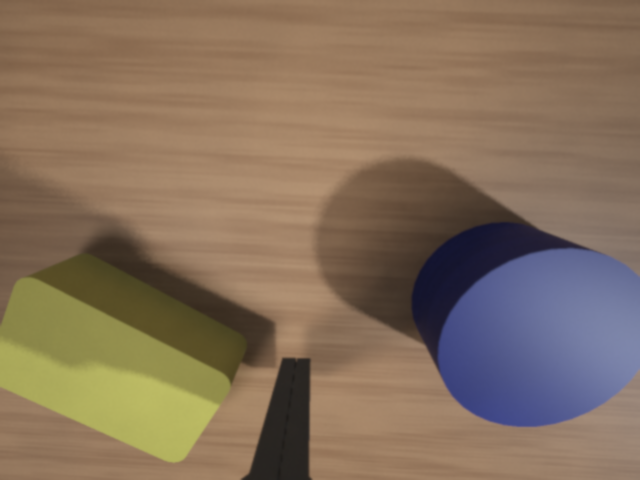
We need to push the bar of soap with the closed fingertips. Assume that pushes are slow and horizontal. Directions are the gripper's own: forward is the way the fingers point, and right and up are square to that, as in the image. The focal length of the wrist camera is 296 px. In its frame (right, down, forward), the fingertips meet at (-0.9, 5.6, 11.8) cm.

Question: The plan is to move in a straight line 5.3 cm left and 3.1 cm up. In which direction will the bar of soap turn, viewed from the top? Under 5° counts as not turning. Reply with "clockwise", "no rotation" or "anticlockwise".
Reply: anticlockwise

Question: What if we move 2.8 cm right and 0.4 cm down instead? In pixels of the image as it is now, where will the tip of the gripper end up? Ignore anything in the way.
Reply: (367, 392)

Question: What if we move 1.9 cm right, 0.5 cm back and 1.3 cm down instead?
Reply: (342, 421)

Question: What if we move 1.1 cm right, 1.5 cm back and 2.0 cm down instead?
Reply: (322, 457)
